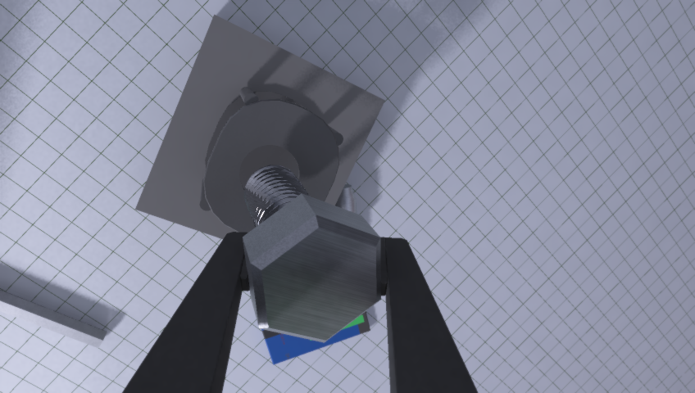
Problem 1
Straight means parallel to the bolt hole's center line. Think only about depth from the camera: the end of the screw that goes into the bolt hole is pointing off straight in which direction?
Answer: Toward the camera

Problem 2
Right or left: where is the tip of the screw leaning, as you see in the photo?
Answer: left

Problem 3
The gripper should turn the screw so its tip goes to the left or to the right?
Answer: So the tip goes to the right.

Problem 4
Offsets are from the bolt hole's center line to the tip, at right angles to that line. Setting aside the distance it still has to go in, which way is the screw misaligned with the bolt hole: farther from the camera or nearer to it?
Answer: Farther

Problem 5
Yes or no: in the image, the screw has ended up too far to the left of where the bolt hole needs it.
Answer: Yes

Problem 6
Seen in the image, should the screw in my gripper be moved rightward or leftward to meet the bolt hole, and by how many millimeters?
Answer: Rightward, 1.5 mm
